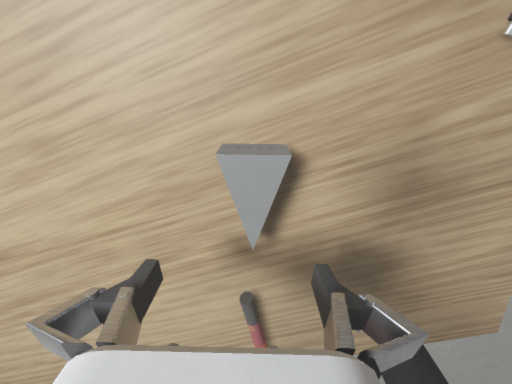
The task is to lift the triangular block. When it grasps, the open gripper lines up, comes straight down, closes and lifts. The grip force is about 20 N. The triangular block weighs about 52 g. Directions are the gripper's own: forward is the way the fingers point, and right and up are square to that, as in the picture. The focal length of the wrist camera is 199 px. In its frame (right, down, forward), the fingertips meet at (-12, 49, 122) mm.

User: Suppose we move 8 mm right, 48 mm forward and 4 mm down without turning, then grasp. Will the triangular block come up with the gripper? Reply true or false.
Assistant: true
